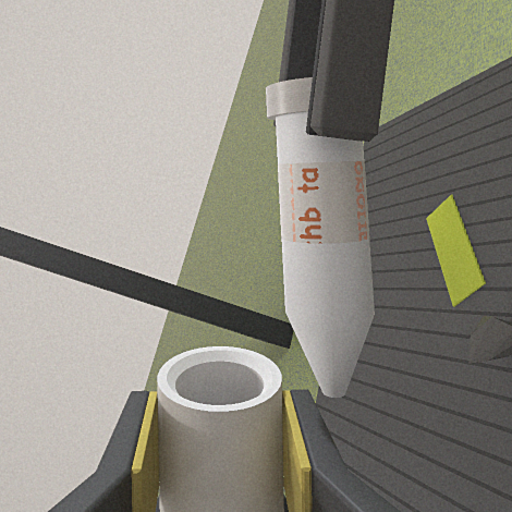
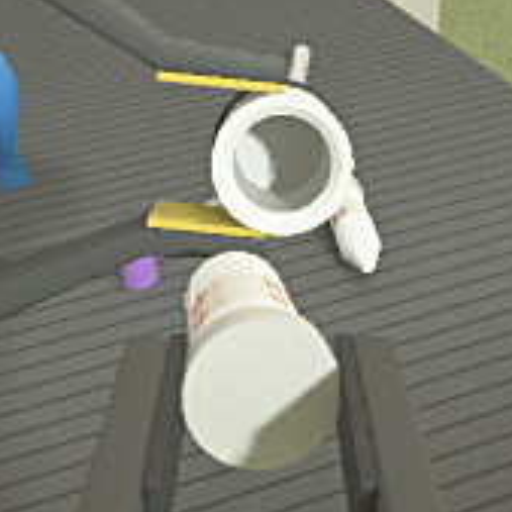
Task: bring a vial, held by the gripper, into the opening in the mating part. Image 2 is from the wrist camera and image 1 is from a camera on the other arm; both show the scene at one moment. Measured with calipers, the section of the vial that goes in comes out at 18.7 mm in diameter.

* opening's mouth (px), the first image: (219, 374)
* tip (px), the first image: (333, 392)
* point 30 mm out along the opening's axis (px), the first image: (216, 245)
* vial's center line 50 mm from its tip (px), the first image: (319, 157)
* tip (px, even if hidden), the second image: (228, 277)
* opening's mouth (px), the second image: (282, 166)
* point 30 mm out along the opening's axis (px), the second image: (286, 191)
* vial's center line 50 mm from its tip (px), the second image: (251, 357)
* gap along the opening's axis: 0.4 mm
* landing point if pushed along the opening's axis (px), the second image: (229, 277)
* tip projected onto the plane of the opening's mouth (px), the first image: (333, 394)
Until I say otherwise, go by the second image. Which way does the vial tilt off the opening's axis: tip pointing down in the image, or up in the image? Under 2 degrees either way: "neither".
neither
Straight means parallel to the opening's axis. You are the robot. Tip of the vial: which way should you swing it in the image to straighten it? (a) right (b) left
a
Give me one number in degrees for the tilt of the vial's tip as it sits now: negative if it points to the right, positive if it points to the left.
+6°
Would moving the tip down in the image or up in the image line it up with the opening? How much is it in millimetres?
up, 23.3 mm
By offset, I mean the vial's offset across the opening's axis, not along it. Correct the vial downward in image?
No
